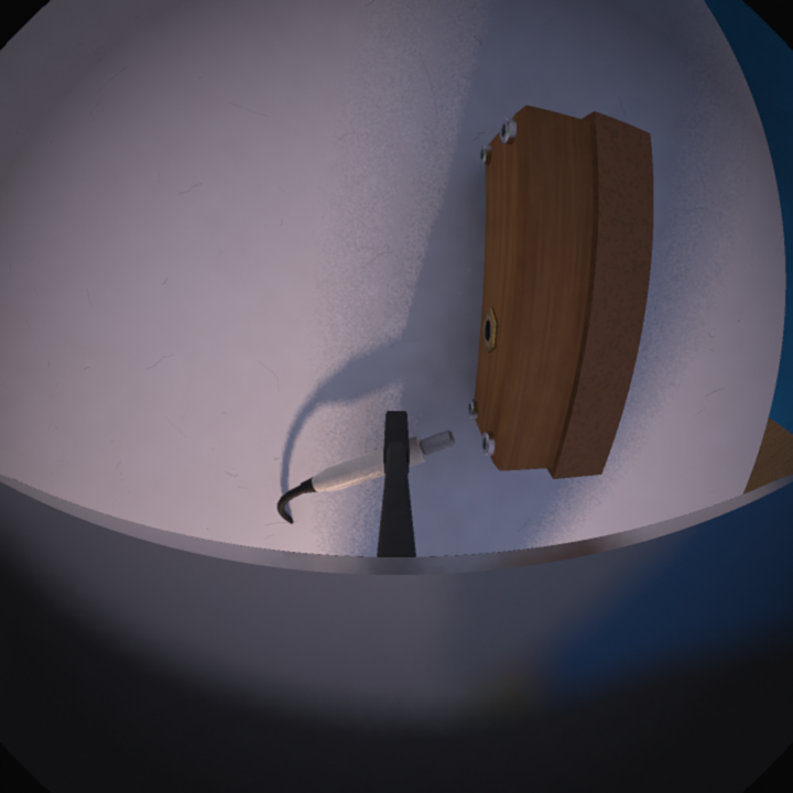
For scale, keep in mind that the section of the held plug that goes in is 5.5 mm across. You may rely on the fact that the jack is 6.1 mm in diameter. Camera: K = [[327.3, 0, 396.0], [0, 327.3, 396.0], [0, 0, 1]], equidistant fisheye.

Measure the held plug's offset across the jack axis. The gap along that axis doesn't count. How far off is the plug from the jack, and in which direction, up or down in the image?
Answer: 31.8 mm down
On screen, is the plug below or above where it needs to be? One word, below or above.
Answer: below
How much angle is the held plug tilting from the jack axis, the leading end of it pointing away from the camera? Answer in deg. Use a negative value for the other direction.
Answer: -11
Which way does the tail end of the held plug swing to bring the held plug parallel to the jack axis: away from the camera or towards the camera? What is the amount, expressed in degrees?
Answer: 11° towards
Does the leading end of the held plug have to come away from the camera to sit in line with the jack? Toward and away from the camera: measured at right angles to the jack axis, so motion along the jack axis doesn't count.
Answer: no
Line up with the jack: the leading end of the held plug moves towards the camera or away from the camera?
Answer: towards
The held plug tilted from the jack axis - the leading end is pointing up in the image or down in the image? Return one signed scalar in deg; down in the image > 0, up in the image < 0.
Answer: -22
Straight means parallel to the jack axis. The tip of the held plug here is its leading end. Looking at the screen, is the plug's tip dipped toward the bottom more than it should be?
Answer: No
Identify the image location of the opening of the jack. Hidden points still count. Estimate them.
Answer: (488, 330)
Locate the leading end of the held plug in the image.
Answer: (453, 436)
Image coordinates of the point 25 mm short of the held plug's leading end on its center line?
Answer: (383, 461)
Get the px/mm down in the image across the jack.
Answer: 3.5
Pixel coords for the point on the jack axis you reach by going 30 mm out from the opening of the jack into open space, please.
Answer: (379, 328)
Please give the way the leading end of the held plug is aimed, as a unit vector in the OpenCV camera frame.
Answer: [0.91, -0.36, -0.19]
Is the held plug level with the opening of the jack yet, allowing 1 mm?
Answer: no
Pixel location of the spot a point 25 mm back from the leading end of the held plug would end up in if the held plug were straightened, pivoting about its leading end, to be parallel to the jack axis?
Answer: (375, 436)
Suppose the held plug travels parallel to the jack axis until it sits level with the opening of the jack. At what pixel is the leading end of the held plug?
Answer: (473, 436)
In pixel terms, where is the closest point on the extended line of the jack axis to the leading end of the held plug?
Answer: (463, 329)
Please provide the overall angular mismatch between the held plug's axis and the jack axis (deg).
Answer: 24
